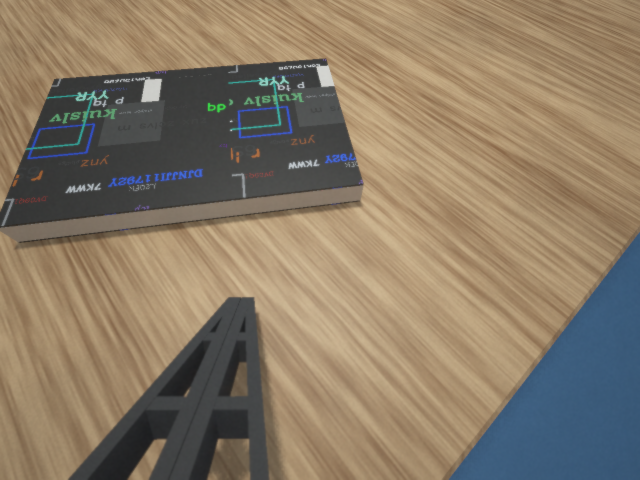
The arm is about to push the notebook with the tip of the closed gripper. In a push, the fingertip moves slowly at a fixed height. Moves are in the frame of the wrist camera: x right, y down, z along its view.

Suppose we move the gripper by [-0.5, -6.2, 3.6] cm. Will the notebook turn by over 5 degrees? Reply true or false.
true

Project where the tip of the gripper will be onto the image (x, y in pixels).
[249, 154]

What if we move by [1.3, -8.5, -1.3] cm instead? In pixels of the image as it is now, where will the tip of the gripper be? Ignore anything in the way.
[272, 36]
